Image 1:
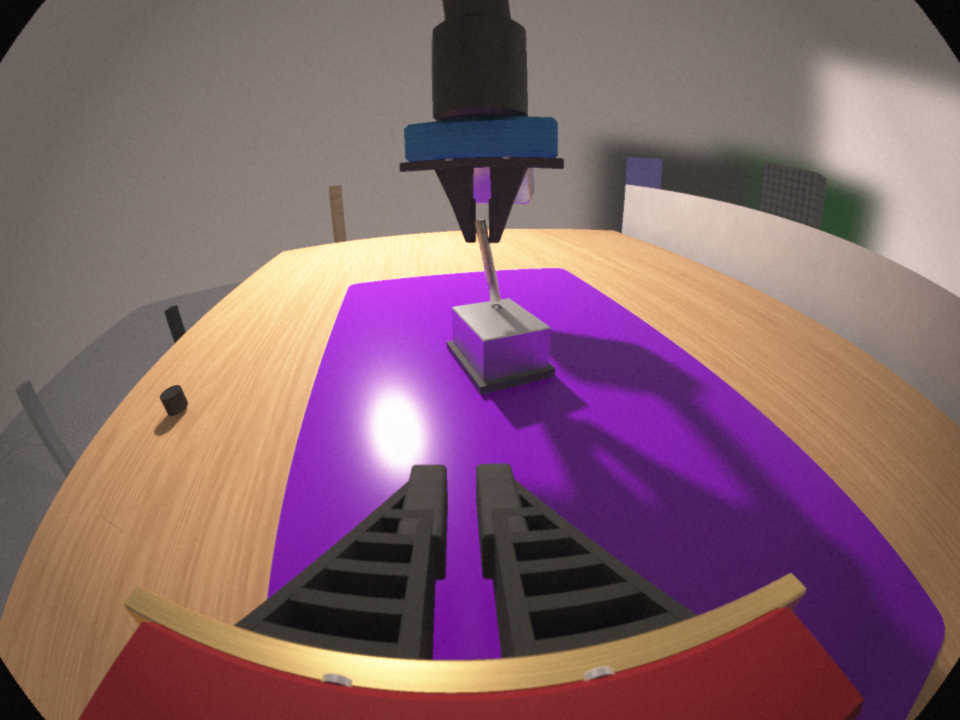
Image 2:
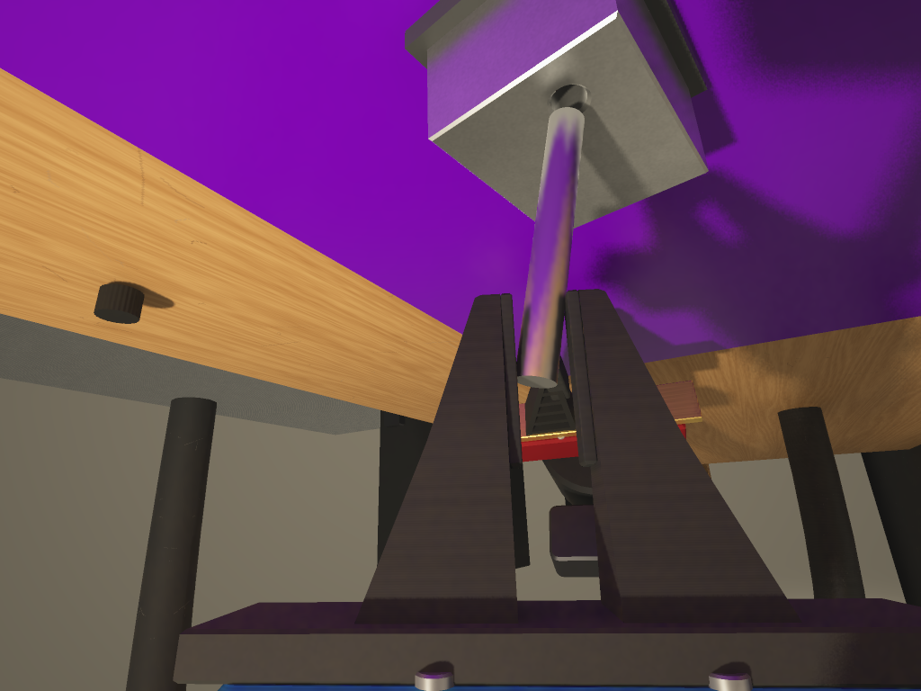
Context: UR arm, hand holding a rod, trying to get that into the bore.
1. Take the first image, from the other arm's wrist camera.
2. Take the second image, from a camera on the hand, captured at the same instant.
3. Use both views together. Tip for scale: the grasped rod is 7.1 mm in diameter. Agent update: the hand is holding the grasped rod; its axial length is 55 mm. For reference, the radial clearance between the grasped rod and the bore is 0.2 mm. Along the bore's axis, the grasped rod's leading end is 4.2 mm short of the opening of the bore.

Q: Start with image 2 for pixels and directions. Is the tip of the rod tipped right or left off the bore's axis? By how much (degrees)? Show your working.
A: Tip at x=566, y=120
50 mm back along its center line: x=538, y=355
If it were straight, that would be at x=598, y=357
The difference has a component of 58.0 px left
At about 6.11 px/mm, that's 58.0 / 6.11 = 9.5 mm
Its tail end leans asin(9.5 / 50) = 11° that way, so its tip points right
Answer: 11° right

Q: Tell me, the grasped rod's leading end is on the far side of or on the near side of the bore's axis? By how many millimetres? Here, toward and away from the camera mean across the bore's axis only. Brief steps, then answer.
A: Image 2: tip at x=566, y=120, bore at x=569, y=102
Image 1: tip at x=495, y=300, bore at x=497, y=306
Let g be the gap along the axis, d the offset away from image 2's camera, and s the offset to the right in image 2
s ≈ -1.0 mm
In image 2 it looks 3.2 mm out along the axis: 0.72 g + 0.7 d = 3.2
In image 1 it looks 3.8 mm out along the axis: 0.93 g - 0.36 d + 0.02 s = 3.8
Solving: g = 4.2 mm, d = 0.2 mm
Answer: 0.2 mm to the far side
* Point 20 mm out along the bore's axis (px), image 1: x=497, y=277
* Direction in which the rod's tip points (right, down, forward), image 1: [0.20, 0.87, 0.45]
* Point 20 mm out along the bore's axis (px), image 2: x=580, y=184
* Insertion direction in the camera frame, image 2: [-0.03, -0.94, 0.34]
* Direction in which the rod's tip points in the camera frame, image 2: [0.17, -0.93, 0.32]
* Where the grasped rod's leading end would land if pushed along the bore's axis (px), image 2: x=564, y=104
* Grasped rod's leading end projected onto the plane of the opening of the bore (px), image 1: x=495, y=306
